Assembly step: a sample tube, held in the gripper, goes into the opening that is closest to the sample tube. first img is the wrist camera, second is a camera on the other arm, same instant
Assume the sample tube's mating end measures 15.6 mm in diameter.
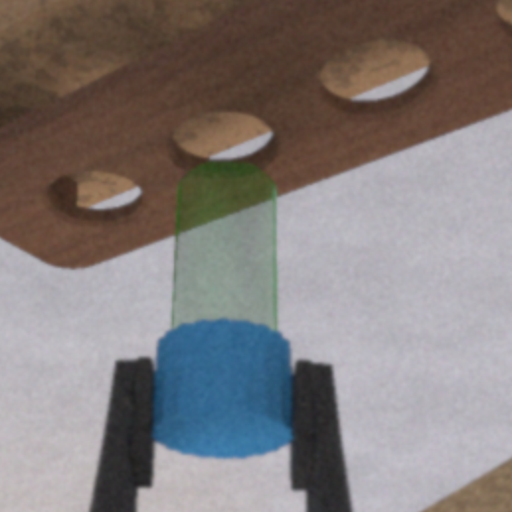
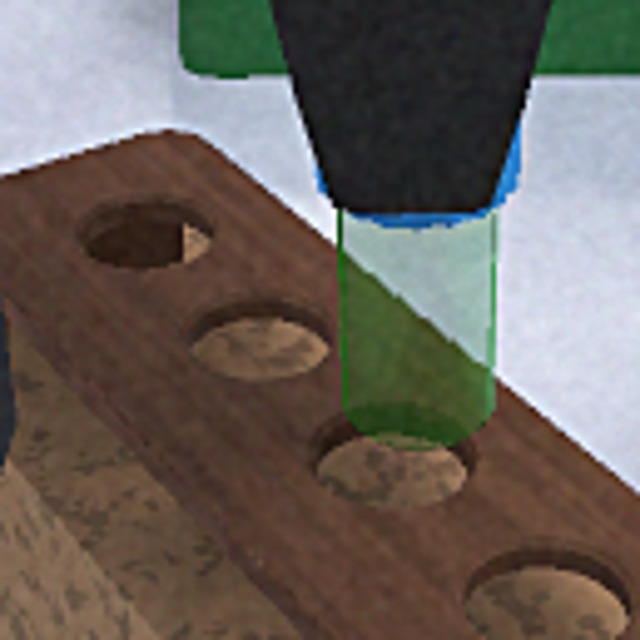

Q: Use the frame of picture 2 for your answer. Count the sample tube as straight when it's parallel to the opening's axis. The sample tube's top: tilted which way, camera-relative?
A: Toward the camera.
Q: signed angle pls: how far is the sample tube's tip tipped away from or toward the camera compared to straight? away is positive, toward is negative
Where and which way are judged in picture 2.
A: +2.3°
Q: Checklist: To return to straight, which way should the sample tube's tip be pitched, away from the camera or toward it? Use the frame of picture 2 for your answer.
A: The tip should be pitched 2.3° toward the camera.
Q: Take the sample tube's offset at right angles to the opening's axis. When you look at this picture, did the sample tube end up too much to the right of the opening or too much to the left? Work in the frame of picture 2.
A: right
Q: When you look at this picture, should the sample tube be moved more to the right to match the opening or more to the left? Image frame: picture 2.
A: left
